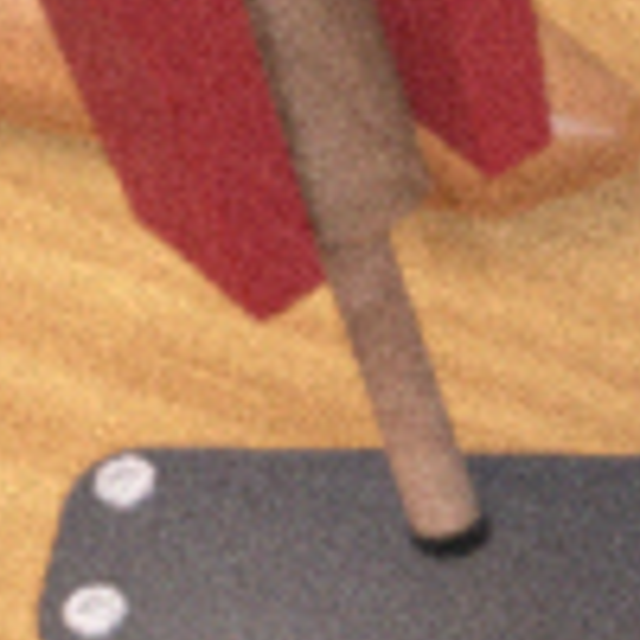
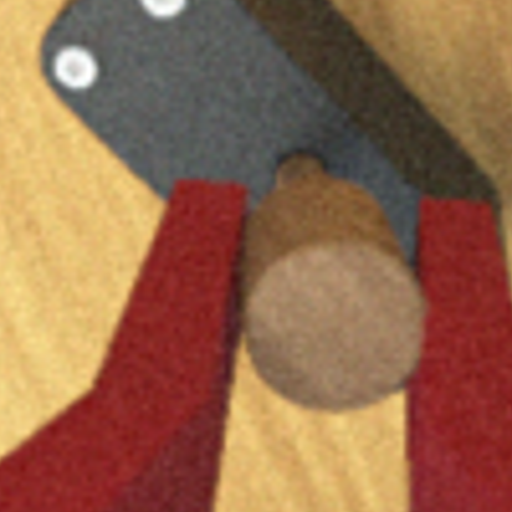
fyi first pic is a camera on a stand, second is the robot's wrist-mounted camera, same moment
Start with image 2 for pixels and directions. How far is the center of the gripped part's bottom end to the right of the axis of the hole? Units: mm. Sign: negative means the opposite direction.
0

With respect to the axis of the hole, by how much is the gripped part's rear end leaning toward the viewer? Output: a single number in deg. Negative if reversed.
18

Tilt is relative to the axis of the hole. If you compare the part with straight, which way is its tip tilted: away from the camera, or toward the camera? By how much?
Away from the camera, 18 degrees

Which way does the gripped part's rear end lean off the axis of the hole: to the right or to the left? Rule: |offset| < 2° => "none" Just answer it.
right

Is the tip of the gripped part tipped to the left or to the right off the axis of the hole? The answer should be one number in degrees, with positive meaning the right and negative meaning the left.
-5

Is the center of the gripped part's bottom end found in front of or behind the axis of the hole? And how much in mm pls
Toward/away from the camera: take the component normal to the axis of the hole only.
0 mm
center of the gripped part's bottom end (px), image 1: [446, 519]
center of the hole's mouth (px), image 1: [450, 528]
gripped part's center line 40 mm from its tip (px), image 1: [291, 62]
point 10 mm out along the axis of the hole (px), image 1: [426, 444]
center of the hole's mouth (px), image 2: [301, 175]
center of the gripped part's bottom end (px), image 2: [300, 178]
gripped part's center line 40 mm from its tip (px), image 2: [327, 291]
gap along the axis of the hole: 1 mm
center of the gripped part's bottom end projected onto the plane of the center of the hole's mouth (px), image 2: [301, 173]
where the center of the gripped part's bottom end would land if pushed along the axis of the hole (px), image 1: [449, 527]

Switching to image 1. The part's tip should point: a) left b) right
a

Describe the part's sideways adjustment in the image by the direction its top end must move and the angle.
Right, 3°
